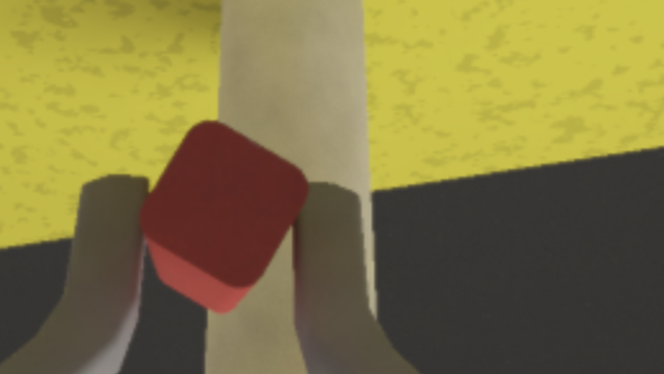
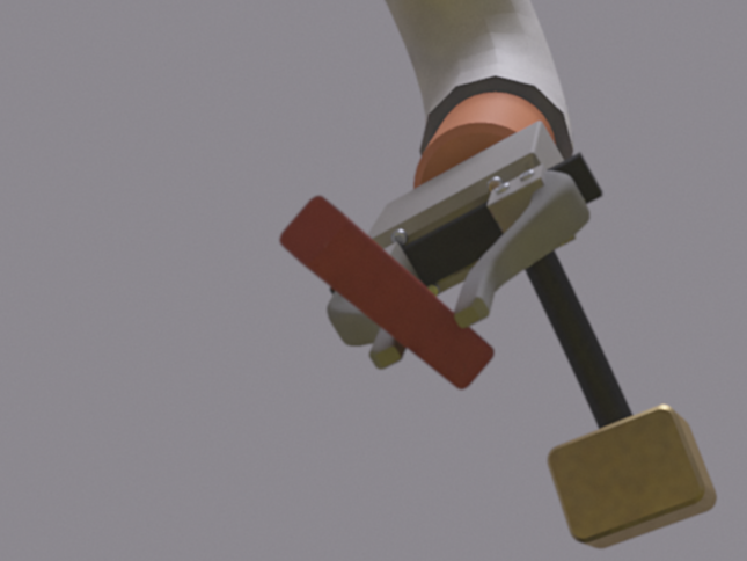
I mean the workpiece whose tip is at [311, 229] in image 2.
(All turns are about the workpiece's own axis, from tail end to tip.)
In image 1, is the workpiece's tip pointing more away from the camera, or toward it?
away
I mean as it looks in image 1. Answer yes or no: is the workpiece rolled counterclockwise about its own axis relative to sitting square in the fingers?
no
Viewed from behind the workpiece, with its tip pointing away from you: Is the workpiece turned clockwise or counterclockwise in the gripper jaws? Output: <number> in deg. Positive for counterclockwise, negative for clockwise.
-28.2
